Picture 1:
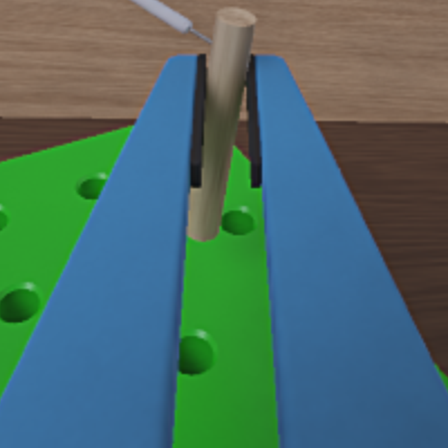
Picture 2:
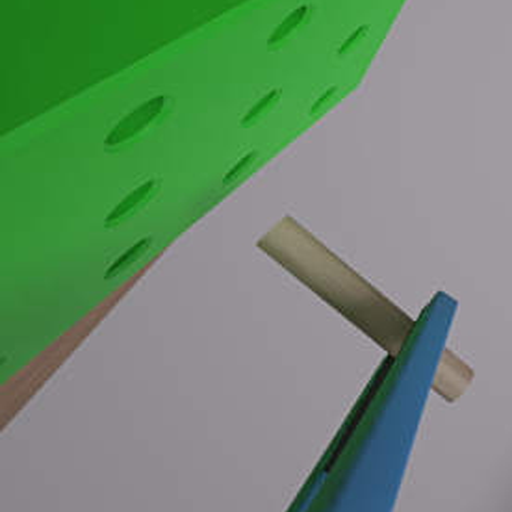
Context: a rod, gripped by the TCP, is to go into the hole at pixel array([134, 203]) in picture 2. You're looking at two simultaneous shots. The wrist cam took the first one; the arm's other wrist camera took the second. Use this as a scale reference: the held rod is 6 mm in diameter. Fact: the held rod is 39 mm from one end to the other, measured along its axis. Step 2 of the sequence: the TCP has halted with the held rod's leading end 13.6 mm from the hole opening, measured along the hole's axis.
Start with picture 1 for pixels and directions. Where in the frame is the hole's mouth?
[192, 351]
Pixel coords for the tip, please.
[201, 227]
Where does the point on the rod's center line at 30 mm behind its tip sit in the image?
[227, 70]
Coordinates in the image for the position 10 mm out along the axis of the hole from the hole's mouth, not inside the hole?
[195, 302]
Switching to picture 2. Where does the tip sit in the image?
[272, 229]
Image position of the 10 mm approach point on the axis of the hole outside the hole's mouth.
[201, 249]
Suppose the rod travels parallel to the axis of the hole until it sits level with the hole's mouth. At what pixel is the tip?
[194, 173]
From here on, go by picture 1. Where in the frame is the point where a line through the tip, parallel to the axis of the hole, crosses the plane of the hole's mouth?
[197, 291]
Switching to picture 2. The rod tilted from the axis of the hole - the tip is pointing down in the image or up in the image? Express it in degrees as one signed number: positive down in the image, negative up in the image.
-4
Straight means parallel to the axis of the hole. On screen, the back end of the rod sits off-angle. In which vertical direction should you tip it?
Up
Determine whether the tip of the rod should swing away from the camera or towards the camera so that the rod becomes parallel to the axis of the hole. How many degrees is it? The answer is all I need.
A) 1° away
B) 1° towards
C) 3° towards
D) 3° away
D
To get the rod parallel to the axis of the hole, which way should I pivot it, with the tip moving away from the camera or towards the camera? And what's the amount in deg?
Away, 3°
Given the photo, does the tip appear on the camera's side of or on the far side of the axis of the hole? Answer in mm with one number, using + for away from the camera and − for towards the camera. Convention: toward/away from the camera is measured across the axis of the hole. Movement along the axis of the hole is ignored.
9.1
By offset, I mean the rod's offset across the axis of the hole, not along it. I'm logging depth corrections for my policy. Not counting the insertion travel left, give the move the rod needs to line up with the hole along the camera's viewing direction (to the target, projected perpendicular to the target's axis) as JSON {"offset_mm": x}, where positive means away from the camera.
{"offset_mm": -9.1}
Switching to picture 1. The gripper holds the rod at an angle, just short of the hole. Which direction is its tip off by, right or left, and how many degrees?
Left, 5 degrees
